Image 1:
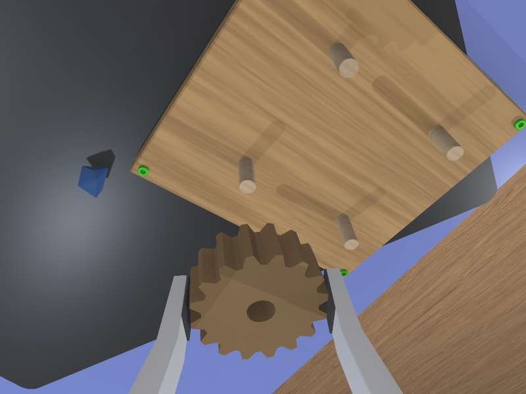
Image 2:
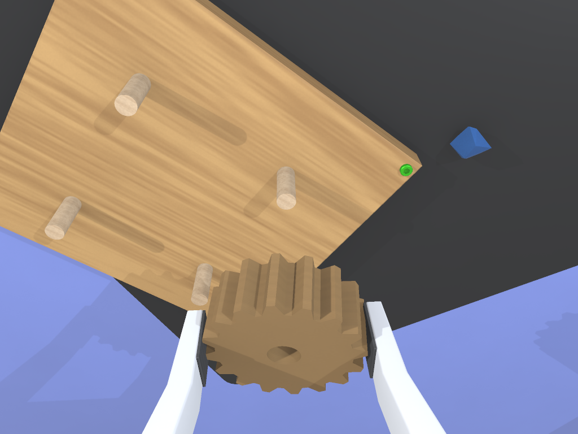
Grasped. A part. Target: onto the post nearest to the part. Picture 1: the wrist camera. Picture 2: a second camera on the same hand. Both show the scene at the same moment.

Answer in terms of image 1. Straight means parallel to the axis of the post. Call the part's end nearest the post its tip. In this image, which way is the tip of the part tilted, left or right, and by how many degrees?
Left, 4.5 degrees

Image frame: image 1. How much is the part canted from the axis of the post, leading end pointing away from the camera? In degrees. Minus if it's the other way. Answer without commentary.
6.9

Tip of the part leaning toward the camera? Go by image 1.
No

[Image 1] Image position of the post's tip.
(247, 186)

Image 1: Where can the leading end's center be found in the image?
(254, 275)

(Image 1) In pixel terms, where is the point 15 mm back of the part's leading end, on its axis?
(259, 304)

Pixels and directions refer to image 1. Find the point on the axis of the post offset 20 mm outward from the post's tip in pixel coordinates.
(249, 212)

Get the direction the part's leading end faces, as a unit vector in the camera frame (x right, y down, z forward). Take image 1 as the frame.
[-0.14, -0.49, 0.86]

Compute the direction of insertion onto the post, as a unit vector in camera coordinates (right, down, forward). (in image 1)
[-0.07, -0.60, 0.80]

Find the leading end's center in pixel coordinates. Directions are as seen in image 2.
(287, 304)

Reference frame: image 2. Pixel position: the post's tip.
(286, 201)

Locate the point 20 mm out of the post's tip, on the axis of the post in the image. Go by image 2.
(286, 231)

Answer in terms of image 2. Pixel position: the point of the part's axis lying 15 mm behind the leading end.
(284, 345)

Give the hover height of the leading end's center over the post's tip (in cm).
5.84 cm

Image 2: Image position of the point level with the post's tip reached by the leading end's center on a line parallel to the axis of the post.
(285, 201)

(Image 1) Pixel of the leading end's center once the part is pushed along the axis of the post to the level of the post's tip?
(248, 187)
